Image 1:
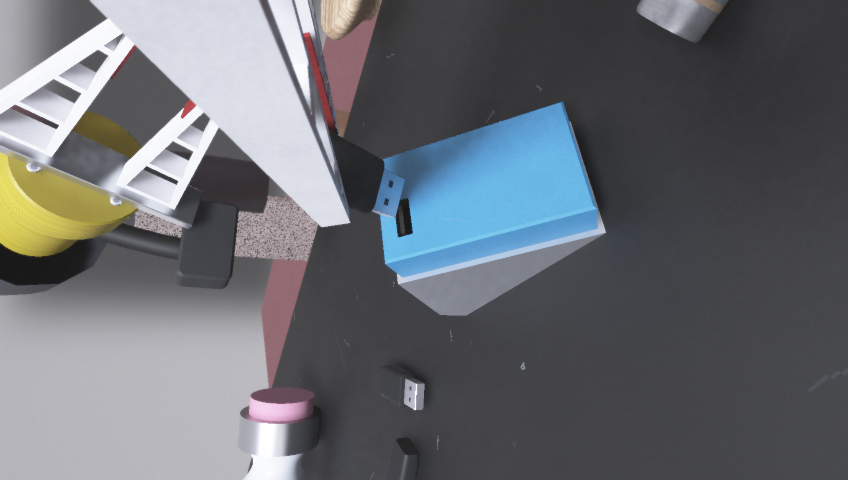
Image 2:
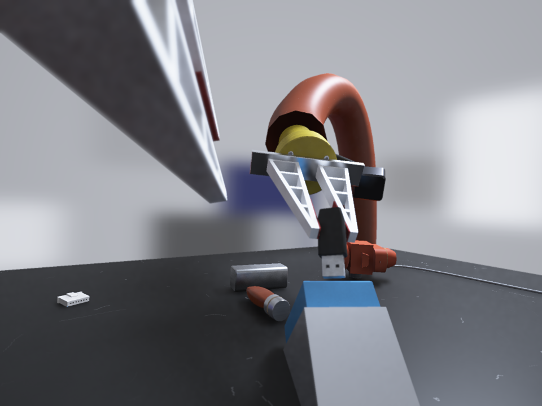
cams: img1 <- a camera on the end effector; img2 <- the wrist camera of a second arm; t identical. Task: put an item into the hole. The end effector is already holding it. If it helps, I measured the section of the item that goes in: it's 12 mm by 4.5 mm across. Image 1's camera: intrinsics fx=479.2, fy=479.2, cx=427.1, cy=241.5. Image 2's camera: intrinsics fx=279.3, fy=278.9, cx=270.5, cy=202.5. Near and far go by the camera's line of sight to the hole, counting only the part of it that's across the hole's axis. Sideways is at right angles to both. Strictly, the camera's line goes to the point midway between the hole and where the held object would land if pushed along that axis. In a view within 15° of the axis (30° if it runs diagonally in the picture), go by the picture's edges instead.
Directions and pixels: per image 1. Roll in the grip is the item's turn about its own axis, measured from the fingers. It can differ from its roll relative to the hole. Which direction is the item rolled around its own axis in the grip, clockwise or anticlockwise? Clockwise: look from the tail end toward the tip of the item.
Clockwise
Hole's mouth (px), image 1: [403, 217]
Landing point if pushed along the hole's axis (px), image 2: [336, 287]
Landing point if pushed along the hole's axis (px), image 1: [402, 206]
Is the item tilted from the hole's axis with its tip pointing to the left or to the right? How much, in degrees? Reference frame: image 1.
16° right
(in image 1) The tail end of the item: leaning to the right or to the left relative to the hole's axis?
Left
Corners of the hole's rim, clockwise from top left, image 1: [393, 201], [408, 197], [413, 233], [397, 237]
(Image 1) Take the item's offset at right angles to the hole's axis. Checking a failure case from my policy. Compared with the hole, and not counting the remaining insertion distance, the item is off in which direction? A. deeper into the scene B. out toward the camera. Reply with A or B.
A
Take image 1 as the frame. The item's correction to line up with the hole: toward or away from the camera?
Toward
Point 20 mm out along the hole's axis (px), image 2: [335, 255]
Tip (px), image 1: [394, 197]
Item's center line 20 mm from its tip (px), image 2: [332, 243]
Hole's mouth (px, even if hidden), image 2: [343, 287]
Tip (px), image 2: [333, 277]
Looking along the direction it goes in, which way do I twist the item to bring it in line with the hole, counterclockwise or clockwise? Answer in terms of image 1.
Twist it 28° counterclockwise.
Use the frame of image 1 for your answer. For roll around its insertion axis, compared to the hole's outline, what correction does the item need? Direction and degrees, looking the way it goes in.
Counterclockwise 28°
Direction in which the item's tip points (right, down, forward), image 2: [-0.06, 0.88, -0.47]
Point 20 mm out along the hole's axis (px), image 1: [375, 187]
